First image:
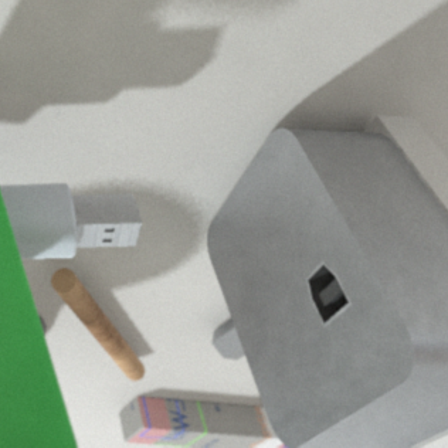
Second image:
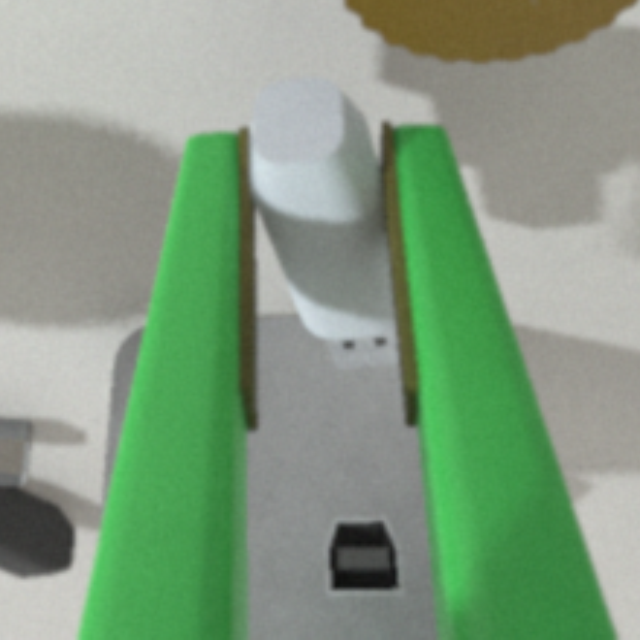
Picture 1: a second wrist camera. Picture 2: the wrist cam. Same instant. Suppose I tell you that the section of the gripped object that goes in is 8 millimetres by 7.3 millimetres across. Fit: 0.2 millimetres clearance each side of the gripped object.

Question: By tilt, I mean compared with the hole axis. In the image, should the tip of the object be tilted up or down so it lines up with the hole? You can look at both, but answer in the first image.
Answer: down
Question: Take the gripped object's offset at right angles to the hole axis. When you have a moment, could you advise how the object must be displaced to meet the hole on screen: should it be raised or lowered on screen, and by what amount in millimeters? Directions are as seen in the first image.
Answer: Lowered, 11.6 mm
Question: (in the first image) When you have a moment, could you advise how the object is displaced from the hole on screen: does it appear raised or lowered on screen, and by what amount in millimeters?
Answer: Raised, 11.6 mm
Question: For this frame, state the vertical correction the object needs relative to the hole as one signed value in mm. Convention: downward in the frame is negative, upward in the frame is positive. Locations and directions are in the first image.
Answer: -11.6 mm
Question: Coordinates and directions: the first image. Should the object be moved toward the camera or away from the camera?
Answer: toward the camera
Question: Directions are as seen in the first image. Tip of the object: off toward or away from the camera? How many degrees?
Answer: Toward, 7°
